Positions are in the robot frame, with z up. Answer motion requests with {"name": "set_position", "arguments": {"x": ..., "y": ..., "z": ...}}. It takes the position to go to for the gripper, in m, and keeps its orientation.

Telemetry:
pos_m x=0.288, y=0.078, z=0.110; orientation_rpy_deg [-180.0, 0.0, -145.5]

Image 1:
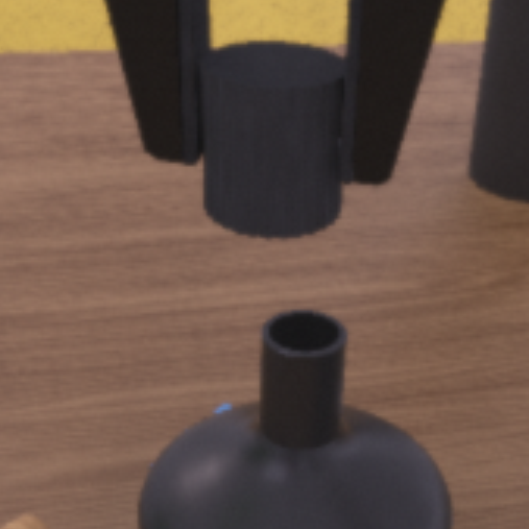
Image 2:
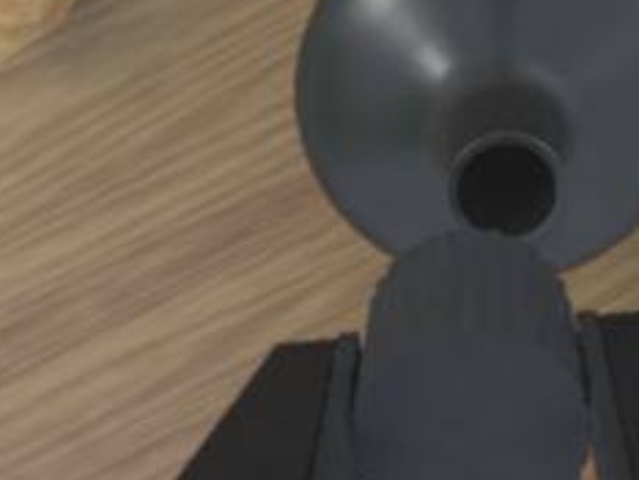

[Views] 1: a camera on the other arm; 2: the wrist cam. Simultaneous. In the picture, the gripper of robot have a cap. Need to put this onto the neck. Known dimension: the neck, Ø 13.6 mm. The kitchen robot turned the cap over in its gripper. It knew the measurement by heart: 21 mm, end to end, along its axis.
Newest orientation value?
[-180.0, 0.0, -145.5]

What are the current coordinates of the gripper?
x=0.288, y=0.078, z=0.110

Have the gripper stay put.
{"name": "set_position", "arguments": {"x": 0.288, "y": 0.078, "z": 0.110}}
